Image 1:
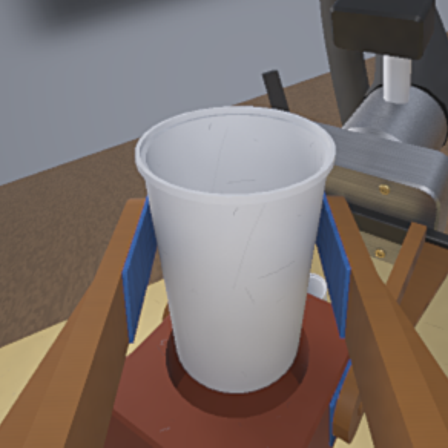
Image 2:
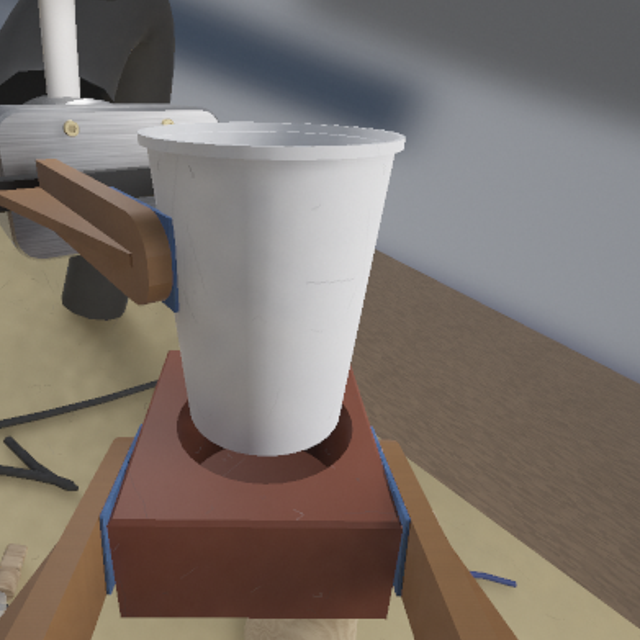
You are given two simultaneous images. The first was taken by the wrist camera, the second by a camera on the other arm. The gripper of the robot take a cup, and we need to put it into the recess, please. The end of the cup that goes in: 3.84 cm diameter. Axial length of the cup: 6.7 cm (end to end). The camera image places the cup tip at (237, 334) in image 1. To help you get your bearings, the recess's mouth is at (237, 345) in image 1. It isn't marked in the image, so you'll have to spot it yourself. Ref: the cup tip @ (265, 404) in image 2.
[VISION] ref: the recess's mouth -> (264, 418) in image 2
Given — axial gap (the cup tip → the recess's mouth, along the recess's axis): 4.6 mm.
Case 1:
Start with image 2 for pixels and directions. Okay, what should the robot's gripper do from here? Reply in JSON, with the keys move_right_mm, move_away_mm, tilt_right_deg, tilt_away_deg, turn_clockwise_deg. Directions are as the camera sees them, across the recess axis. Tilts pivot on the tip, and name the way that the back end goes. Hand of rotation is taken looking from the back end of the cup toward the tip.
{"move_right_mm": 0.0, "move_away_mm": 0.0, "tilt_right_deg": 0, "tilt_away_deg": 0, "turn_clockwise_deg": 0}
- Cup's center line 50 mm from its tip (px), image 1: (236, 197)
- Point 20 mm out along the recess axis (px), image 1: (237, 295)
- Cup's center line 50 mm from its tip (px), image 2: (269, 214)
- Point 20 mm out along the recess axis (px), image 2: (266, 352)
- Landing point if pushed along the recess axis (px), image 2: (264, 418)
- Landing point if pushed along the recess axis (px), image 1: (237, 345)
